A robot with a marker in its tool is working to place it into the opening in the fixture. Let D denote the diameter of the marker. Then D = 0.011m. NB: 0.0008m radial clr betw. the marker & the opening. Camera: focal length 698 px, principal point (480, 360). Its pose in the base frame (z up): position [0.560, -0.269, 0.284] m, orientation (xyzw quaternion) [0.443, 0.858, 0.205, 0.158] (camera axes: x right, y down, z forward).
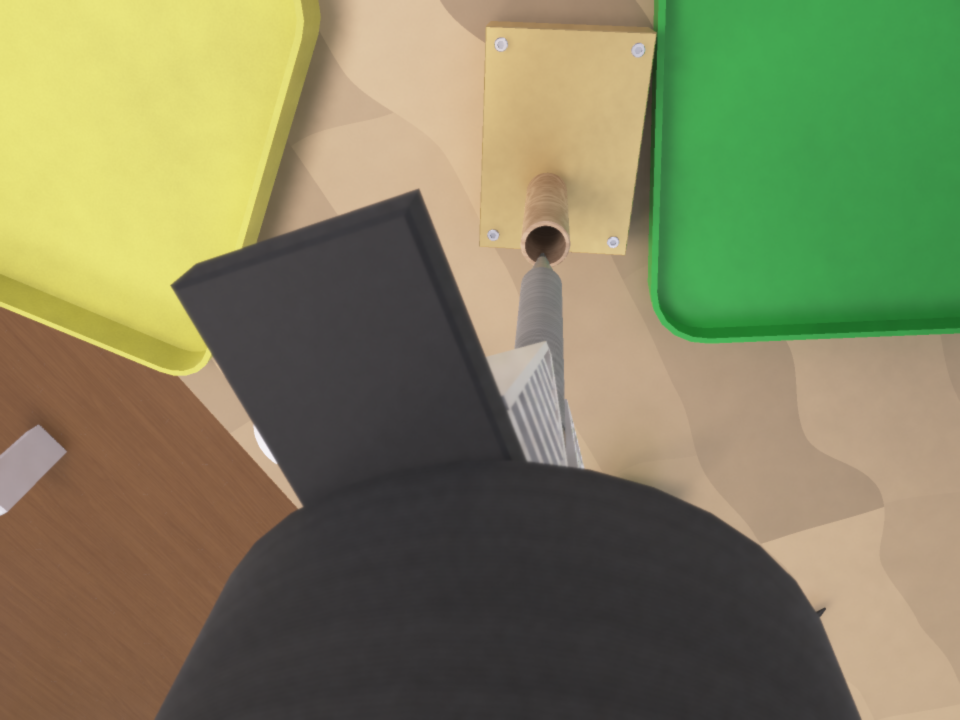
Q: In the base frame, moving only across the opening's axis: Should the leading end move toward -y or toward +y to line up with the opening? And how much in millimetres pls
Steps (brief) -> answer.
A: Move to the right ≈ 0.7 mm, along [-0.57, 0.82, 0.00]
Move away from the viewer ≈ -0.2 mm, along [0.82, 0.57, 0.00]
y: 0.7 × 0.82 + -0.2 × 0.57 = 0.5 mm
So: +y, 0.5 mm
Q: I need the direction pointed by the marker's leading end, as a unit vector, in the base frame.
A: [0.00, 0.00, -1.00]
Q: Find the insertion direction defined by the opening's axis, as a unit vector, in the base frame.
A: [0.00, 0.00, -1.00]
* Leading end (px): (542, 254)
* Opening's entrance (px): (545, 245)
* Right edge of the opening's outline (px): (565, 245)
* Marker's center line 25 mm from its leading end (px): (541, 288)
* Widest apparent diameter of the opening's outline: 41 px
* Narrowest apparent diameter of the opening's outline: 39 px
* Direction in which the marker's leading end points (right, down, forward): [0.09, -0.49, 0.87]
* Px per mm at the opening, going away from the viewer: 3.1
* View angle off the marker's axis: 21°
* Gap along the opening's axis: 7.2 mm
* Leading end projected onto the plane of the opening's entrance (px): (542, 246)
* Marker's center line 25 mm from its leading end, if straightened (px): (541, 288)
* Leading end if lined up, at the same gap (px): (545, 253)
